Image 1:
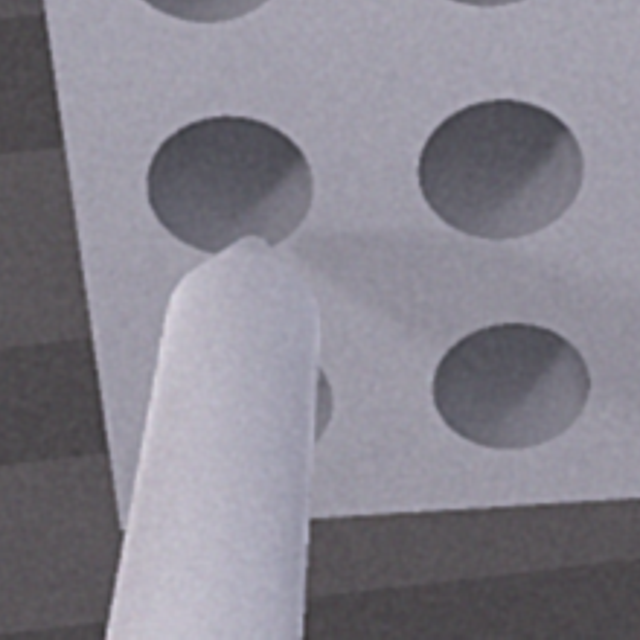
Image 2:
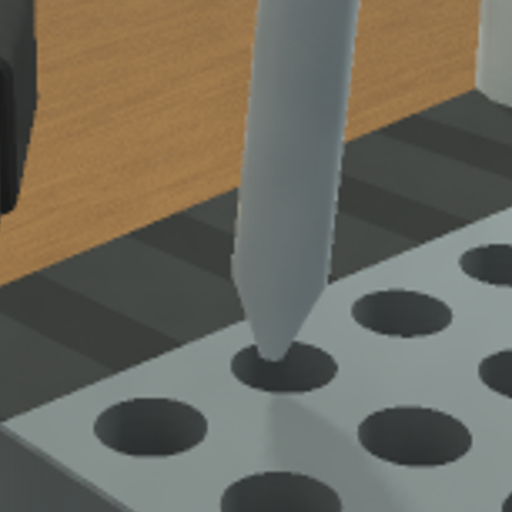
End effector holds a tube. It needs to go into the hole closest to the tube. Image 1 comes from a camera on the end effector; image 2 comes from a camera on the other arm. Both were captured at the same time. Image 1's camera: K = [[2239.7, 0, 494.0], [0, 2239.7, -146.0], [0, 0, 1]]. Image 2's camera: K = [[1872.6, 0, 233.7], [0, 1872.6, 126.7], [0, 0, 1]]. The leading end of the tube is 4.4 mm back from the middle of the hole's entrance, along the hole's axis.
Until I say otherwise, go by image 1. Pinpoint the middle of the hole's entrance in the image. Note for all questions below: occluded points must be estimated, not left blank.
x=230, y=186
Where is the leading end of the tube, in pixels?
x=252, y=252
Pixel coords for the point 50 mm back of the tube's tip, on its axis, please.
x=211, y=586
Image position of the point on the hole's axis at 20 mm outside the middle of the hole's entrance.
x=216, y=312
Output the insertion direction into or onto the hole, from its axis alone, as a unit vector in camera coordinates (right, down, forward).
[-0.04, -0.43, 0.90]
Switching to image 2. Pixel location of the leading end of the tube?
x=271, y=355
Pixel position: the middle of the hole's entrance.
x=283, y=366
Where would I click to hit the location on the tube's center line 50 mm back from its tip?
x=305, y=30
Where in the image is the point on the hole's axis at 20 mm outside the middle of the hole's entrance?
x=287, y=247
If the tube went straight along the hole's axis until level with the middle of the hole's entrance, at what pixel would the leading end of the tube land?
x=270, y=381
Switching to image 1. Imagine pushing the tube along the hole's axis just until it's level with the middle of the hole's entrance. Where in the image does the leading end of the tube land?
x=254, y=225
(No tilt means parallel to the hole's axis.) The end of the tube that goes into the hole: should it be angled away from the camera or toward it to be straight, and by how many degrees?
Toward the camera, 5.4°
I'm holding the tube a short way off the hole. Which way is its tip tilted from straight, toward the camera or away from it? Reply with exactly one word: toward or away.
away
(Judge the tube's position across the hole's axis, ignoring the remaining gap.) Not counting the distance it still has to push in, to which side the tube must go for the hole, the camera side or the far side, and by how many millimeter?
To the camera side, 4.3 mm.
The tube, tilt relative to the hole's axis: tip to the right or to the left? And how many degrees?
Right, 1.0°
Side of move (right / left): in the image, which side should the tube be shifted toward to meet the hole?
Left
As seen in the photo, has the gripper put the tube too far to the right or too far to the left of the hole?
It has put it too far to the right.
